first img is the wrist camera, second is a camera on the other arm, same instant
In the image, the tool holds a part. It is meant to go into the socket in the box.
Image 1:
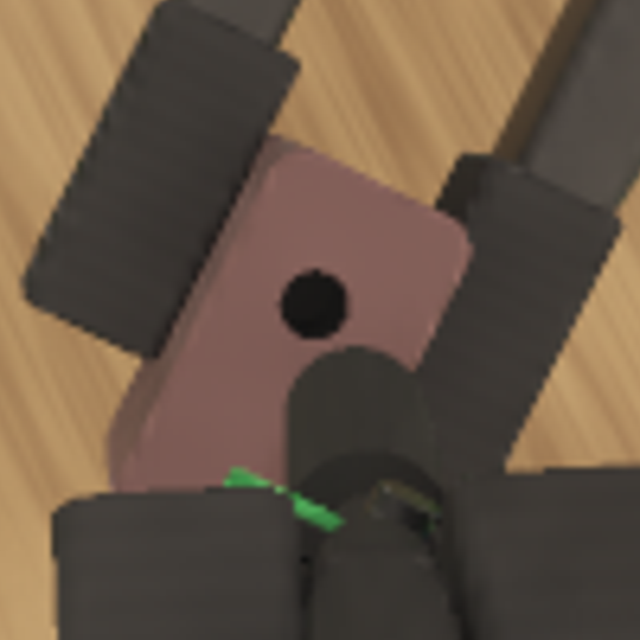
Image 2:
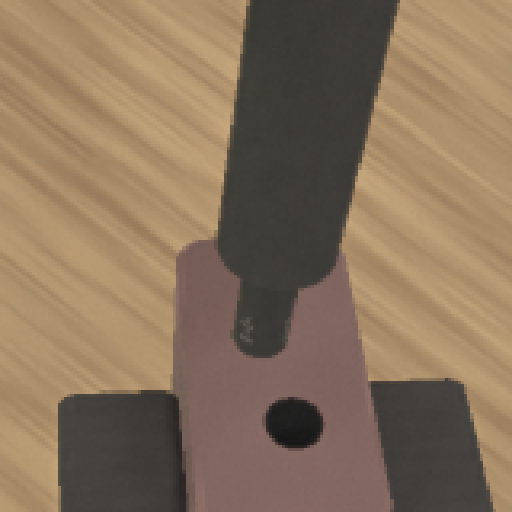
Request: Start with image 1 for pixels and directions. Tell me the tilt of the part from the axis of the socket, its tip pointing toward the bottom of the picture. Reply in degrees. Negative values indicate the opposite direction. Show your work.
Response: Tip at (351, 379)
50 mm back along its center line: (380, 631)
If it were straight, that would be at (498, 550)
The difference has a component of 82.7 px toward the bottom of the picture
At about 22.94 px/mm, that's 82.7 / 22.94 = 3.6 mm
Its back end leans asin(3.6 / 50) = 4° that way, so its tip points toward the top of the picture
So: -4

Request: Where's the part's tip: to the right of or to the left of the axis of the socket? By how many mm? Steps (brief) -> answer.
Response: Tip at (351, 379), socket at (314, 305)
Gap along the axis ≈ 7.9 mm
Pushed straight in, it lands at (336, 362)
Its miss has a component of 22.1 px to the right
Scale that way ≈ 15.09 px/mm
Offset = 22.1 / 15.09 = 1.5 mm
So: right, 1.5 mm

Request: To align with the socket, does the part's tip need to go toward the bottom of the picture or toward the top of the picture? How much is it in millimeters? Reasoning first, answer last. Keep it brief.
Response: Tip at (351, 379), socket at (314, 305)
Gap along the axis ≈ 7.9 mm
Pushed straight in, it lands at (336, 362)
Its miss has a component of 57.1 px toward the bottom of the picture
Scale that way ≈ 15.04 px/mm
Offset = 57.1 / 15.04 = 3.8 mm
So: up, 3.8 mm

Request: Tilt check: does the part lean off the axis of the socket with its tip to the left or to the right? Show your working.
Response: Tip at (351, 379)
50 mm back along its center line: (380, 631)
If it were straight, that would be at (498, 550)
The difference has a component of 115.8 px to the left
At about 23.15 px/mm, that's 115.8 / 23.15 = 5.0 mm
Its back end leans asin(5.0 / 50) = 6° that way, so its tip points to the right
So: right
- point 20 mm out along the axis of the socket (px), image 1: (353, 345)
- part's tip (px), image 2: (259, 338)
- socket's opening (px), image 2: (293, 423)
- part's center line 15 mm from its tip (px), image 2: (287, 190)
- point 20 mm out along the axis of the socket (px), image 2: (324, 268)
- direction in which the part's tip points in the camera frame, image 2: [-0.05, 0.69, 0.72]
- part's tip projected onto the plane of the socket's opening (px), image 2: (251, 394)

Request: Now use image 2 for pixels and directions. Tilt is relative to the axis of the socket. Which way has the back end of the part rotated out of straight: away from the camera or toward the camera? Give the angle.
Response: Away from the camera, 7°
